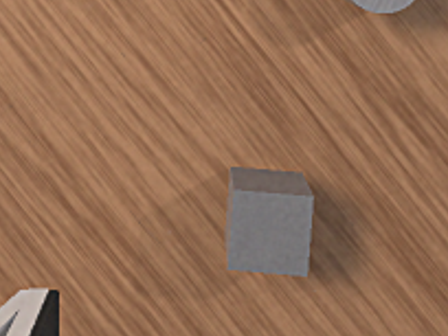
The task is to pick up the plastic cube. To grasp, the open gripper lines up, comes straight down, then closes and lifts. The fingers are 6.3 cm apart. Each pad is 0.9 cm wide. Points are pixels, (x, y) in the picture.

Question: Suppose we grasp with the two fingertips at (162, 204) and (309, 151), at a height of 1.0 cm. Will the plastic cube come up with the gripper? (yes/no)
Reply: no
